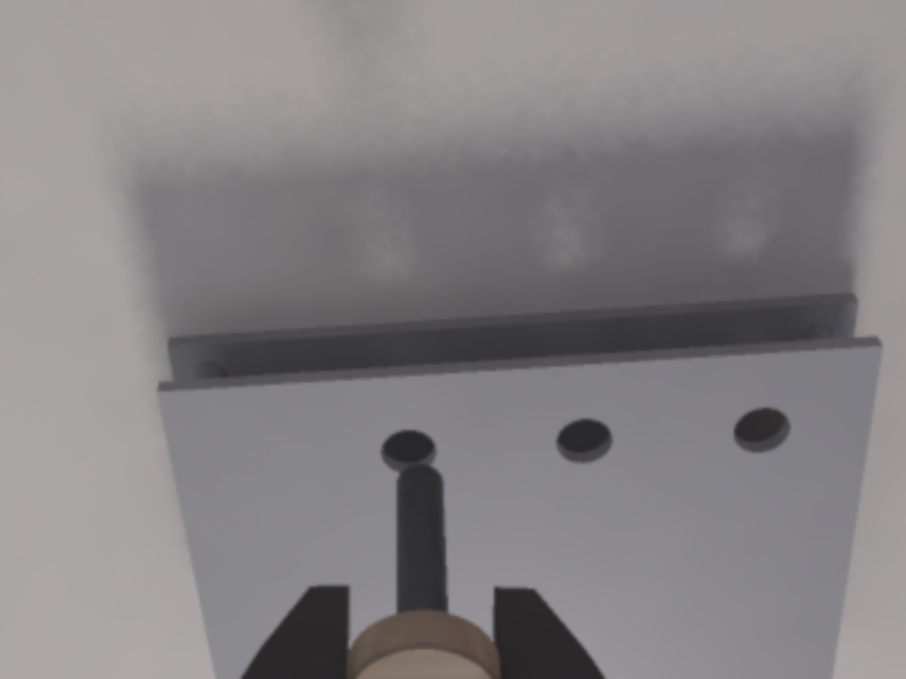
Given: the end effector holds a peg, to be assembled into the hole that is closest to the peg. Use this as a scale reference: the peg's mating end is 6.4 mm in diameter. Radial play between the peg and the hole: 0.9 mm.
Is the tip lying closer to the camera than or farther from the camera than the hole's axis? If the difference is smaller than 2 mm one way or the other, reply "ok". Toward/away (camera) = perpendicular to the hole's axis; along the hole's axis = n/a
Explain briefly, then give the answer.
Tip at (420, 479), hole at (408, 452)
Gap along the axis ≈ 10.7 mm
Pushed straight in, it lands at (418, 432)
Its miss has a component of 19.7 px closer to the camera
Scale that way ≈ 5.51 px/mm
Offset = 19.7 / 5.51 = 3.6 mm
=> Closer
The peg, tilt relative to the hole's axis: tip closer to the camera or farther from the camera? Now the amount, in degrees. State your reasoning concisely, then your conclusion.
Tip at (420, 479)
30 mm back along its center line: (422, 636)
If it were straight, that would be at (426, 637)
The difference has a component of 1.2 px closer to the camera
At about 6.0 px/mm, that's 1.2 / 6.0 = 0.2 mm
Its rear end leans asin(0.2 / 30) = 0° that way
=> 0 degrees
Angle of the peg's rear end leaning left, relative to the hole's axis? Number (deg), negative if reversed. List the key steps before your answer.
Tip at (420, 479)
30 mm back along its center line: (422, 636)
If it were straight, that would be at (426, 637)
The difference has a component of 3.7 px left
At about 8.39 px/mm, that's 3.7 / 8.39 = 0.4 mm
Its rear end leans asin(0.4 / 30) = 1° that way, so its tip points right
=> 1
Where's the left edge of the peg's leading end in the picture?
(402, 479)
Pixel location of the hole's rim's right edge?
(436, 451)
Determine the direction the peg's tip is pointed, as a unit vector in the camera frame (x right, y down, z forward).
[0.01, -0.56, 0.83]
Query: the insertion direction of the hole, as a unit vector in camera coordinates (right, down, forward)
[0.00, -0.56, 0.83]
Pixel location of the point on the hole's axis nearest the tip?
(410, 499)
